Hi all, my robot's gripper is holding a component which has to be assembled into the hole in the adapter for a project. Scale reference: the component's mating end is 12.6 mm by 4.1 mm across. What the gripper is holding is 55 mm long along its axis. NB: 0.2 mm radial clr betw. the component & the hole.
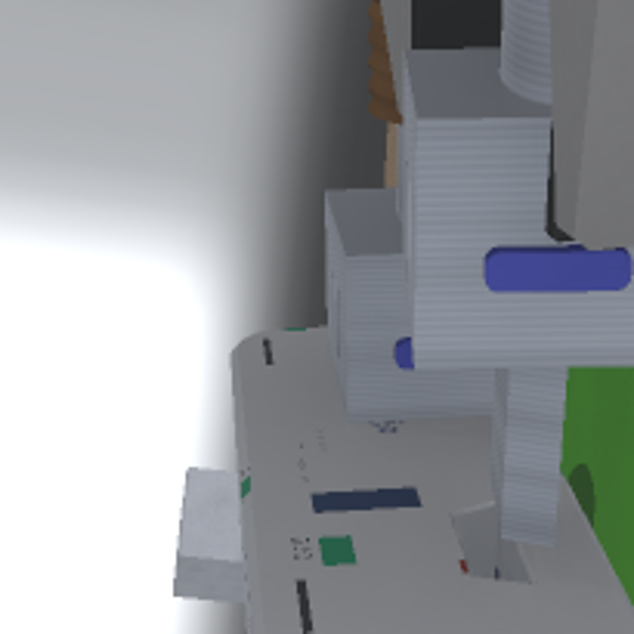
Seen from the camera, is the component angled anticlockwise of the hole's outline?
No
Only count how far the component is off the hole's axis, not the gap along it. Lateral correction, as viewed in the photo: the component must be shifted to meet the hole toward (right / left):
Left
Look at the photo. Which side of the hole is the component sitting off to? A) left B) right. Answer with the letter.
B
